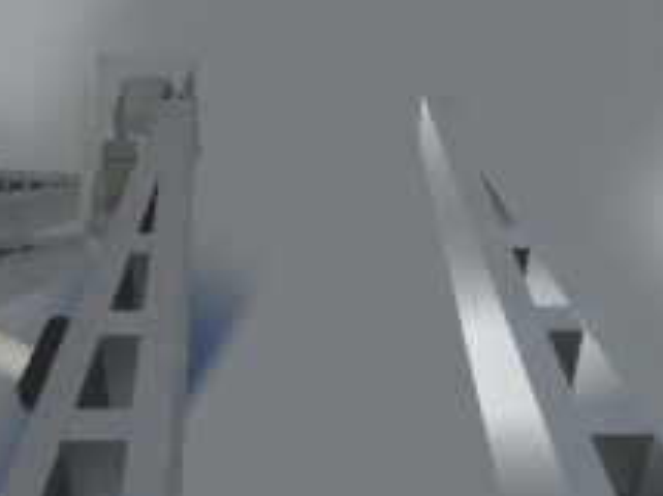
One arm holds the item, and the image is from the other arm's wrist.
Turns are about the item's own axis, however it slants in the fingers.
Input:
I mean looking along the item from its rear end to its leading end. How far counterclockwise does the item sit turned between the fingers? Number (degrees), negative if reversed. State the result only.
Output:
-27
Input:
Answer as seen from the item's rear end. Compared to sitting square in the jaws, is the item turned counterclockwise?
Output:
no
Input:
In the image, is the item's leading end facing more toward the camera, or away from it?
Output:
toward
